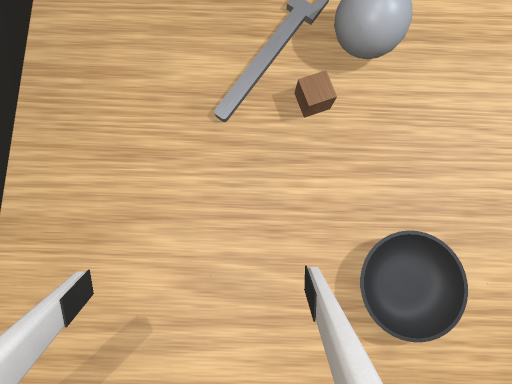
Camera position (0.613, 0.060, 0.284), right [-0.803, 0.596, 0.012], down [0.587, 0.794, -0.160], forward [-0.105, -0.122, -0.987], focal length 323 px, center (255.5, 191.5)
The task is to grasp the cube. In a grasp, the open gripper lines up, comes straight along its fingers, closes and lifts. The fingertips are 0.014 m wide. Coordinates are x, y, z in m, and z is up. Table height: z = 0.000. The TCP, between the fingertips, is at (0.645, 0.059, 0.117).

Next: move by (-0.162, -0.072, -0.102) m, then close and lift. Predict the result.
It's held firmly, and lifts cleanly.

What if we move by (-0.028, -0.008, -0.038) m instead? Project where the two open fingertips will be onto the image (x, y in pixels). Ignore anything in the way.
(153, 237) and (322, 234)

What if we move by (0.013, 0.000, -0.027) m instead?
(95, 290) and (279, 286)

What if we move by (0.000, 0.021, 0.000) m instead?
(115, 317) and (331, 313)

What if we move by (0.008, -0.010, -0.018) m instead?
(84, 272) and (276, 268)

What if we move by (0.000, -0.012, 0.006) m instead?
(71, 262) and (290, 258)

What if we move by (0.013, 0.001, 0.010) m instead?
(58, 303) and (287, 299)

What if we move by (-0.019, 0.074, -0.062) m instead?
(221, 344) and (379, 341)

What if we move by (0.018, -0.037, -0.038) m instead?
(64, 243) and (235, 240)
